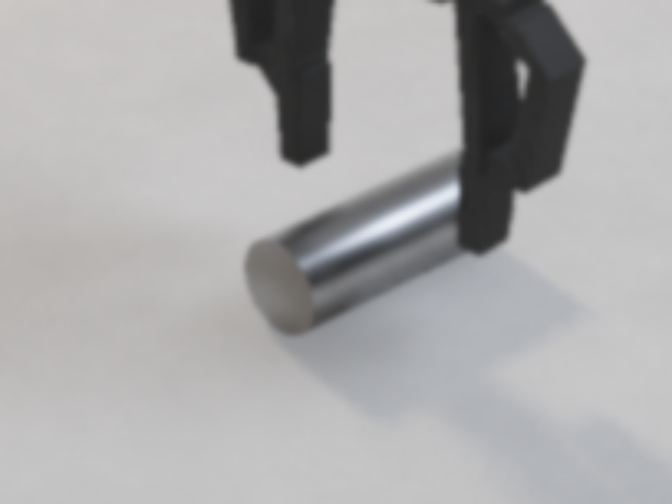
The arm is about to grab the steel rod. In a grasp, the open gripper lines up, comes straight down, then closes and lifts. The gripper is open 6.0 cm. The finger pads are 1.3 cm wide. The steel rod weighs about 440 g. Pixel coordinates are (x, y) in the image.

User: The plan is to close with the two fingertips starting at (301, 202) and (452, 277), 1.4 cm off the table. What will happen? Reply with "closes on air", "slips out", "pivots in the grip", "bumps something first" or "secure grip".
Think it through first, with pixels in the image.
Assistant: Way in: clear.
The fingers overlap it by 1.6 cm from their tips.
Width at the pads: 3.0 cm
Once gripped, the pads press on it head-on.
Weight: about 440 g
Center of mass: (381, 238), 0.0 cm horizontally from the middle of where it's gripped
The pads can hold that.
Answer: secure grip
